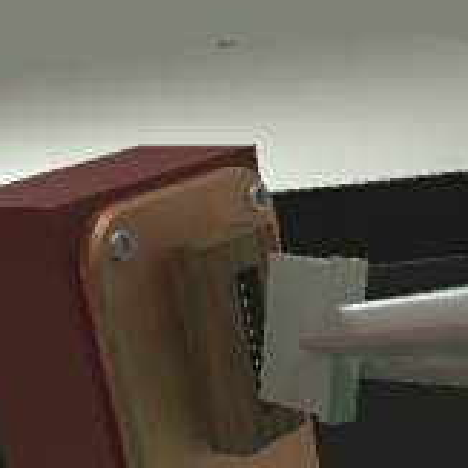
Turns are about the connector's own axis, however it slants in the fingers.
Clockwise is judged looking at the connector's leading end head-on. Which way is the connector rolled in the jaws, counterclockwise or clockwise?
Clockwise
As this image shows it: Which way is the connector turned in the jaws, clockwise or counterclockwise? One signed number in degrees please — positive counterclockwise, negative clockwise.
18
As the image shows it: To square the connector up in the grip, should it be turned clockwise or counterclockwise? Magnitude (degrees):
Clockwise, 18°
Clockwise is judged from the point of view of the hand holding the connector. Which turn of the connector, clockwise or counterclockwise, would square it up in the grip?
Clockwise
